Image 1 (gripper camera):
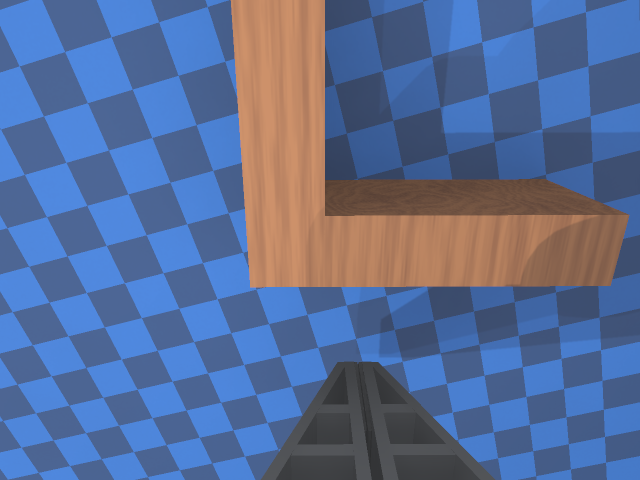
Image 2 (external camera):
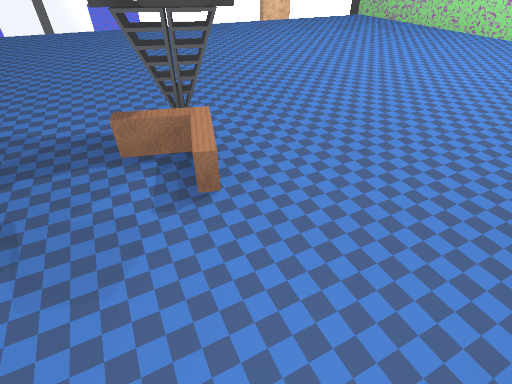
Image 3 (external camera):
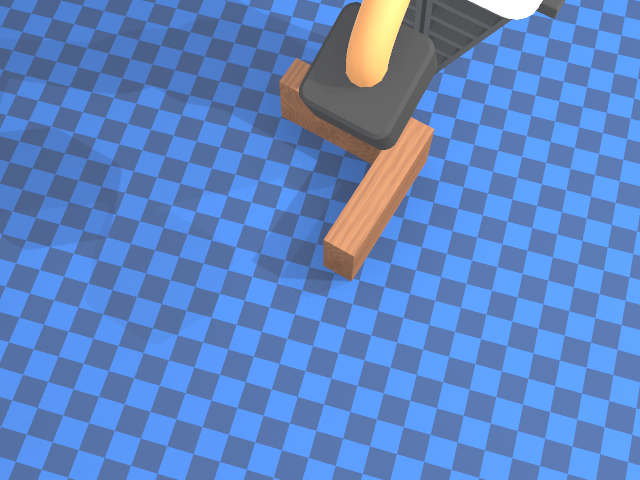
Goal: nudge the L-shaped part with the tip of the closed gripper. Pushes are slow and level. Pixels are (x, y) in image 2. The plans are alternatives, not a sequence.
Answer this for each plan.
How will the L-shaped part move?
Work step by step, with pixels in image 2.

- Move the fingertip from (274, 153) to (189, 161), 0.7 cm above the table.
Center of mass: (181, 139)
Looking along the push, its line passes 1.8 cm left of the center of mass.
Pushing on the left turns it clockwise.
Answer: It slides, and turns clockwise by about 20° (seen from above).

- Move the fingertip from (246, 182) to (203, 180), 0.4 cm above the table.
Center of mass: (181, 139)
Looking along the push, its line passes 3.5 cm left of the center of mass.
Pushing on the left turns it clockwise.
Answer: It slides, and turns clockwise by about 25° (seen from above).
